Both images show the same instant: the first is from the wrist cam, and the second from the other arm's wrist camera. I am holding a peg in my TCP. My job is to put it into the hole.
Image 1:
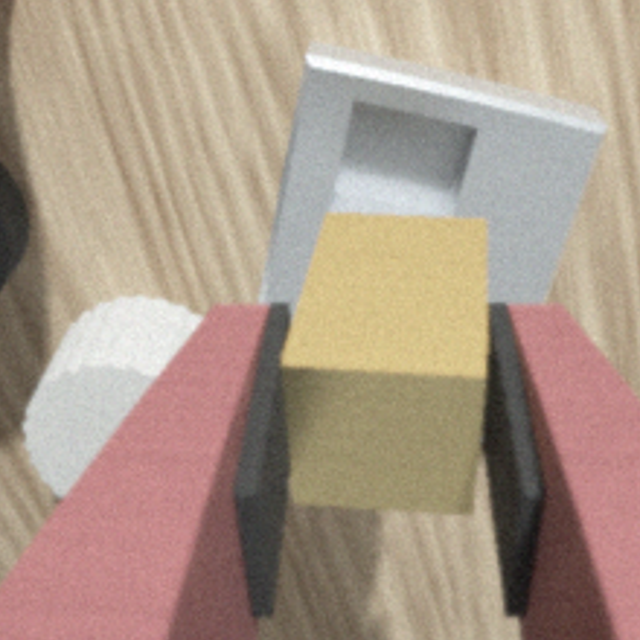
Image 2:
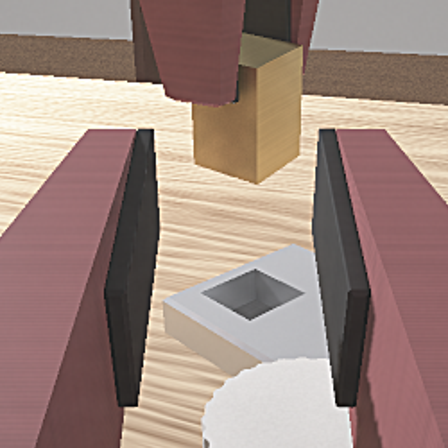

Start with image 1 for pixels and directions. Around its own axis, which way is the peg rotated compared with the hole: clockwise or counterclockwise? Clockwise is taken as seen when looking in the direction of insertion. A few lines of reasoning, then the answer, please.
Across its leading end, its midline runs from [329, 278] to [482, 286]
Matched to the hole, that would run from [330, 264] to [479, 300]
So it's rolled about 13° counterclockwise
Final answer: Counterclockwise
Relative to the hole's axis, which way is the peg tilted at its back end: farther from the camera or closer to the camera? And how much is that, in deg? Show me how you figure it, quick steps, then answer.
If it were straight, the peg would be seen about 29° from end-on
It's seen about 34° from end-on
Its back end leans 34 - 29 = 5° farther from the camera, so its leading end points closer to the camera
Final answer: Farther, 5 degrees
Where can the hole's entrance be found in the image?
[402, 171]
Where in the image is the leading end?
[405, 282]
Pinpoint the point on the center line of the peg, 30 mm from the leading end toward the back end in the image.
[385, 423]
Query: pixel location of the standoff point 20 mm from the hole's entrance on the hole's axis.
[404, 215]
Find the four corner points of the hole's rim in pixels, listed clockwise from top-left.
[354, 100], [478, 128], [446, 238], [328, 213]
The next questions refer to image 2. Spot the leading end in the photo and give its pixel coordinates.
[247, 159]
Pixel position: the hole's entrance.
[252, 293]
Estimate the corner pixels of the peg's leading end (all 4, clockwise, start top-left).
[194, 164], [239, 137], [300, 155], [257, 185]
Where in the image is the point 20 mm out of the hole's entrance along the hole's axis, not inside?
[251, 234]
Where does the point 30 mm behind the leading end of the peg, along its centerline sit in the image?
[246, 62]
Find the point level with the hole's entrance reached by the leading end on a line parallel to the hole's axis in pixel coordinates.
[251, 293]
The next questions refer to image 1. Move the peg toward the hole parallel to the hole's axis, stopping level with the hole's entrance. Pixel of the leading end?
[400, 169]
